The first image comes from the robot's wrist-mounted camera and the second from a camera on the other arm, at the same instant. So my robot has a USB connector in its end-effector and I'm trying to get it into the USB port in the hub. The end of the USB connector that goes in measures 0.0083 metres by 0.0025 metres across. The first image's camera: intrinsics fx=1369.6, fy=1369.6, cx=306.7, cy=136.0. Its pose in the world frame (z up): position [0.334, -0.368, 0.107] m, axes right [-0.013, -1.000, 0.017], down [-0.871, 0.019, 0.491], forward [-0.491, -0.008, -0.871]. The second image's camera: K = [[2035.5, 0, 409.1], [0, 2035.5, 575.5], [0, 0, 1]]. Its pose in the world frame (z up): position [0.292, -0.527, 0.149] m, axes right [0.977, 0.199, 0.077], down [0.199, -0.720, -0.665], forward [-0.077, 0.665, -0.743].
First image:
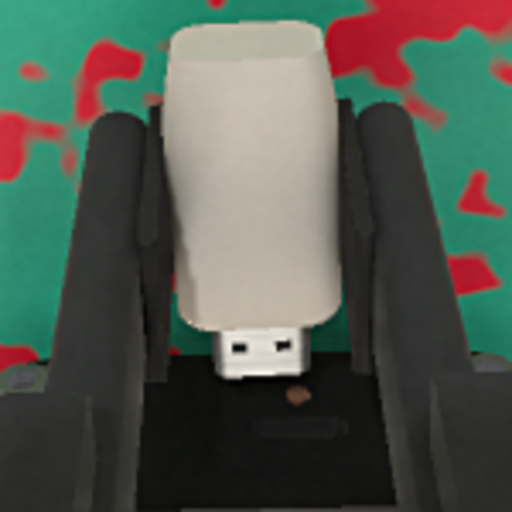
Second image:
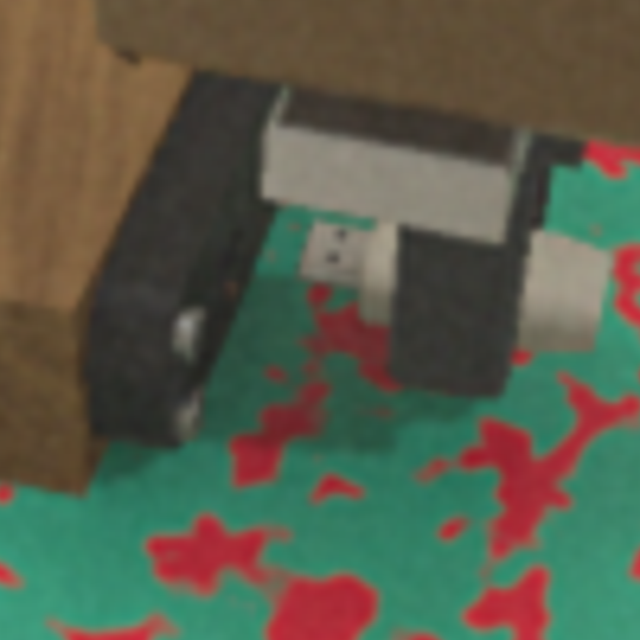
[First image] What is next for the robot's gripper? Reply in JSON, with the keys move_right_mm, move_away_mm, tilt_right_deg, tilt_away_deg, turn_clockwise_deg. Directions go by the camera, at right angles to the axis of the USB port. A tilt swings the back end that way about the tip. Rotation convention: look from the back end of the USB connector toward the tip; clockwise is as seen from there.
{"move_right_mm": 2.9, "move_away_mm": 0.6, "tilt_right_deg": 1, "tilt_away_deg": 0, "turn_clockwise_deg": 2}
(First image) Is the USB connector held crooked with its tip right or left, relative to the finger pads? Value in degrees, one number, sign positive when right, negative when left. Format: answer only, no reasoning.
1
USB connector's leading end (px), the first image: (262,368)
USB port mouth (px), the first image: (297,428)
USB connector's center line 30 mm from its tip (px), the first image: (247,56)
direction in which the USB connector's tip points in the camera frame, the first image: [0.02, 0.87, 0.50]
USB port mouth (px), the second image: (228,258)
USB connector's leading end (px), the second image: (305,250)
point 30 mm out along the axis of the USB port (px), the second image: (513,313)
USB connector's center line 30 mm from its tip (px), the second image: (590,301)
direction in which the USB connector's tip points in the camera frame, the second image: [-0.98, -0.19, 0.08]
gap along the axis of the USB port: 7.5 mm
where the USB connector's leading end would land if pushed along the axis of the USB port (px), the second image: (235,236)
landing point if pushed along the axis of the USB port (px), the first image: (265,434)
